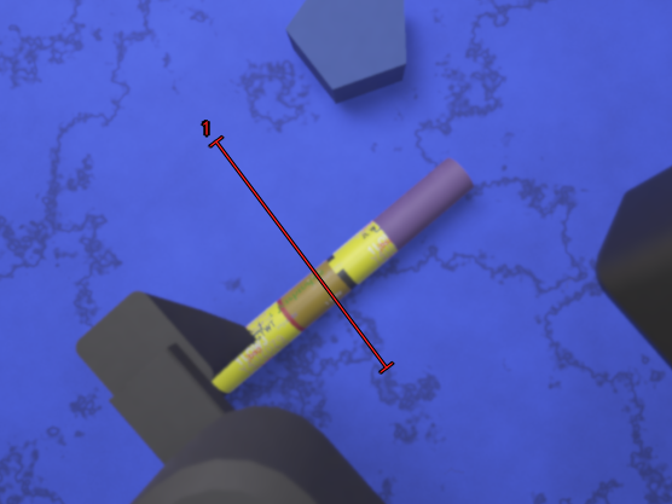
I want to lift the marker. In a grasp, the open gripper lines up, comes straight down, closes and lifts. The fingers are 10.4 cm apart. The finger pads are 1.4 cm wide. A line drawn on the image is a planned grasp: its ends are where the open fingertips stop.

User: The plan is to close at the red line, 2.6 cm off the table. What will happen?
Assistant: The fingers miss it, and close on air.
